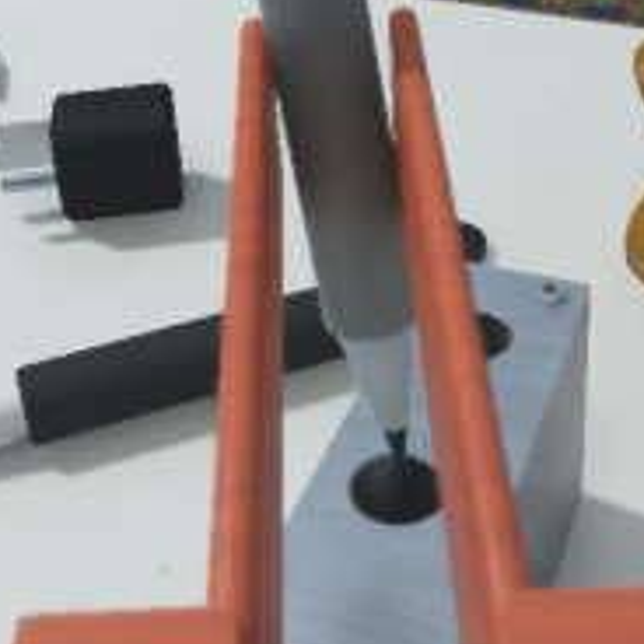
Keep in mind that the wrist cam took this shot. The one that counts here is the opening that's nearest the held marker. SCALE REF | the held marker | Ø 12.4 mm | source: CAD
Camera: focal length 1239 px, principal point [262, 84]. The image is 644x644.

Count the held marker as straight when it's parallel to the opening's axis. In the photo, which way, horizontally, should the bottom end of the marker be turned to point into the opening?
Left

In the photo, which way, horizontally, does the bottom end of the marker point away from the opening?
Right

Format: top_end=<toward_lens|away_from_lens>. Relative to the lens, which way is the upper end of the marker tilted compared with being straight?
top_end=away_from_lens

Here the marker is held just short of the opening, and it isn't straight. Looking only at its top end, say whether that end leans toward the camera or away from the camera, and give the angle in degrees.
Away from the camera, 6.9°

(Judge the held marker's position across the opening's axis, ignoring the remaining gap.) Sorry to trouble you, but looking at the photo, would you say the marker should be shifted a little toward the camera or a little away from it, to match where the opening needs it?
away

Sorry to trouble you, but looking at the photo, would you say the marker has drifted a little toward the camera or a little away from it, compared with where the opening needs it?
toward
